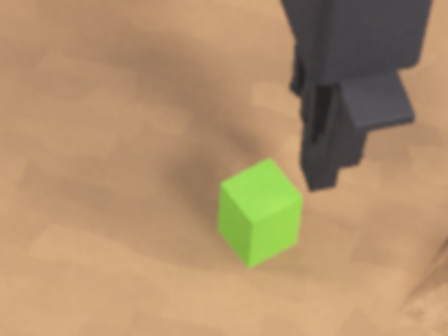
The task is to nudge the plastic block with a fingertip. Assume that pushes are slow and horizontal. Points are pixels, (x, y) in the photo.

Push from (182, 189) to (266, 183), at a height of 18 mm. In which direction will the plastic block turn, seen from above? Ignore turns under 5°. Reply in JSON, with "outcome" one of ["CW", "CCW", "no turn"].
{"outcome": "CW"}
